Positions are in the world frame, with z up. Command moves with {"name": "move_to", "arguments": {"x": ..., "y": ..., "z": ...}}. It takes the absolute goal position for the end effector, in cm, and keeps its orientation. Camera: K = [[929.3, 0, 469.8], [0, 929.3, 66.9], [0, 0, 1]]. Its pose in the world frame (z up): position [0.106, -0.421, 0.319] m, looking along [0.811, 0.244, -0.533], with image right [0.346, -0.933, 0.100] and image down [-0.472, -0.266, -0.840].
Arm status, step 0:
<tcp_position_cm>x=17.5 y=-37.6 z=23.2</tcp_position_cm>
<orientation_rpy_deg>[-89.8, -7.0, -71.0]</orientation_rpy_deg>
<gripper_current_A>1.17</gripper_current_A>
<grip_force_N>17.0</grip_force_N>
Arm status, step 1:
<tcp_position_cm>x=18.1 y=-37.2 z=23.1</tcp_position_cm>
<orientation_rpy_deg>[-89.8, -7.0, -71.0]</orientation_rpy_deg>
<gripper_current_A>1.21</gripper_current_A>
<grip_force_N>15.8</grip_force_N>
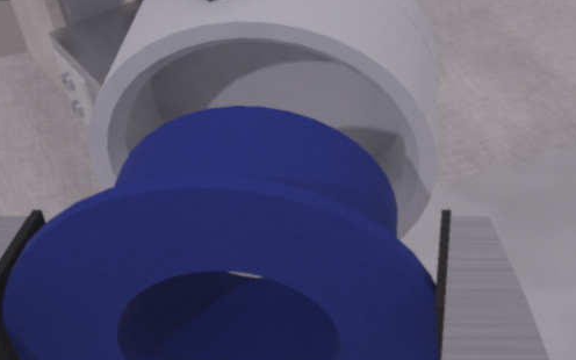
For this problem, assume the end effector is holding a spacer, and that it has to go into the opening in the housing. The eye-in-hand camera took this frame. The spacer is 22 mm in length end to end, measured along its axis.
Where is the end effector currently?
x=18.1 y=-37.2 z=23.1
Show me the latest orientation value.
[-89.8, -7.0, -71.0]
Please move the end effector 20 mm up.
{"name": "move_to", "arguments": {"x": 18.1, "y": -37.2, "z": 25.1}}
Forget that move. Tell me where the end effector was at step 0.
x=17.5 y=-37.6 z=23.2
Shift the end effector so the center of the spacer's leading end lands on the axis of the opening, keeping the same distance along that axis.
{"name": "move_to", "arguments": {"x": 18.1, "y": -37.1, "z": 23.0}}
